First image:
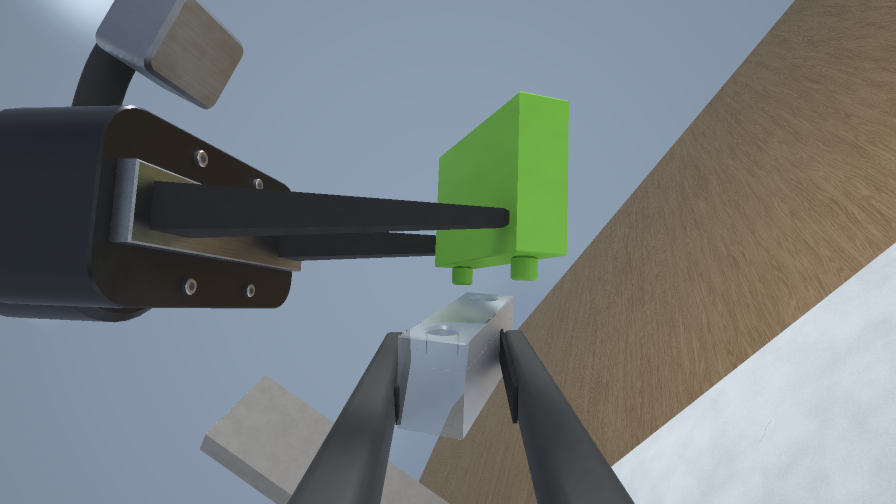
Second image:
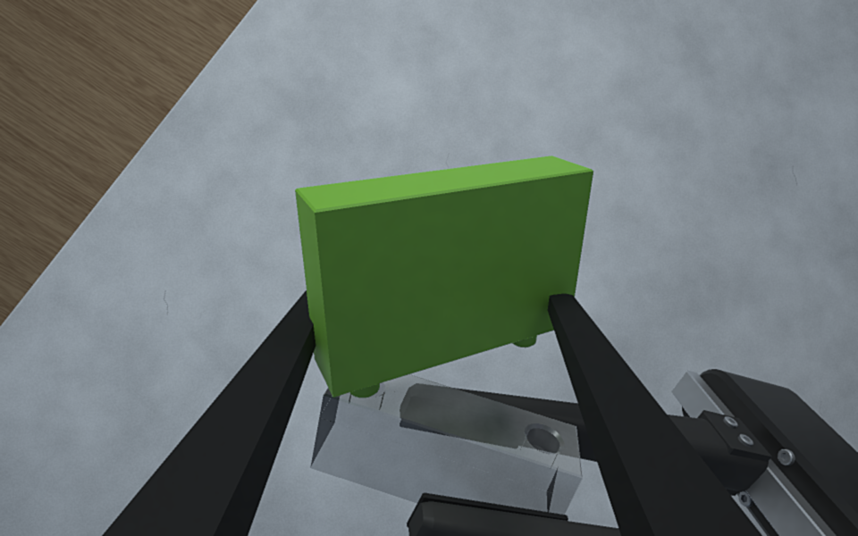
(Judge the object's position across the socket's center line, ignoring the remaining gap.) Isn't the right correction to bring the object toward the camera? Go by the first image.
Yes

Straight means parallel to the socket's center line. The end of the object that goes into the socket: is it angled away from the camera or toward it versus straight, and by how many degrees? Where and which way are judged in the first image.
Toward the camera, 13°

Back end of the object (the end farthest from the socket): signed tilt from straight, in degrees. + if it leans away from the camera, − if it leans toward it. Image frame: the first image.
13°

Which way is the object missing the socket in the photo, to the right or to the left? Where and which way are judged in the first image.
It's missing it to the right.
